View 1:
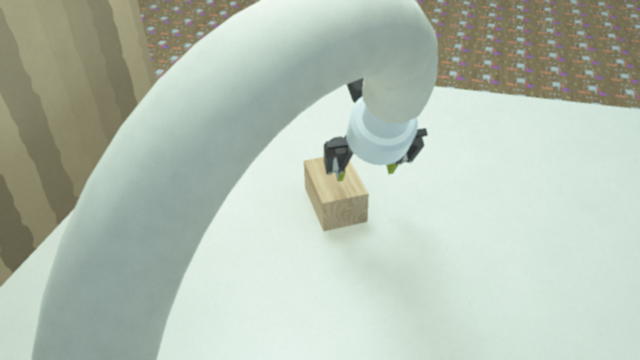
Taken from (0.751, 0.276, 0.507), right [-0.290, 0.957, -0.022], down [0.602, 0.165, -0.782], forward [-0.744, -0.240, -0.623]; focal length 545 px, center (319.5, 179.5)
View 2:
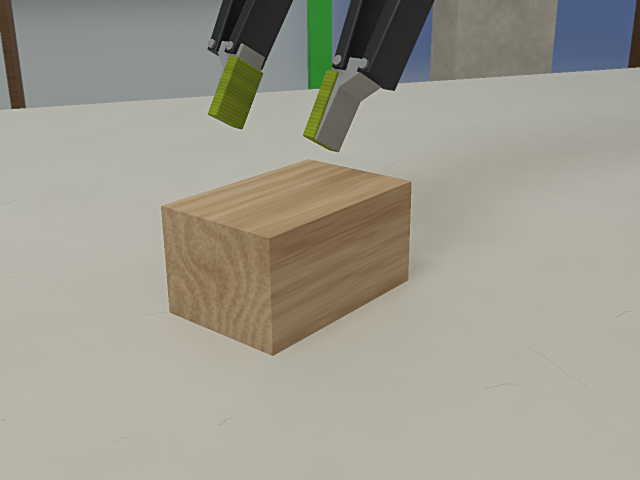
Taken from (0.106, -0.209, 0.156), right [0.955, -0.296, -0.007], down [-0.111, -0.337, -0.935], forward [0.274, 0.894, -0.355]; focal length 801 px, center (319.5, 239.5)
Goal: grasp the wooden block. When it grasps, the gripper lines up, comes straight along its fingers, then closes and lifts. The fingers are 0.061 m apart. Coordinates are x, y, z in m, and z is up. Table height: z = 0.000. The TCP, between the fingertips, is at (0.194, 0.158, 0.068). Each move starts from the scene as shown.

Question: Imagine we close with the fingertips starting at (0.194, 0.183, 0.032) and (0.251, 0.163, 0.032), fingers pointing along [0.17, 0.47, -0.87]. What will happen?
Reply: It slips out as the fingers close.

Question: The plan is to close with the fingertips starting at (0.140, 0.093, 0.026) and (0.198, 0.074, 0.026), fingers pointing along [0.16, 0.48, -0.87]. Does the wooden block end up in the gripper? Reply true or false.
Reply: false

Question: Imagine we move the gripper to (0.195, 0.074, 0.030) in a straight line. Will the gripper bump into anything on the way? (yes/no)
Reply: yes

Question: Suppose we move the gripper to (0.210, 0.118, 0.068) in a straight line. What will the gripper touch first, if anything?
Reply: Nothing
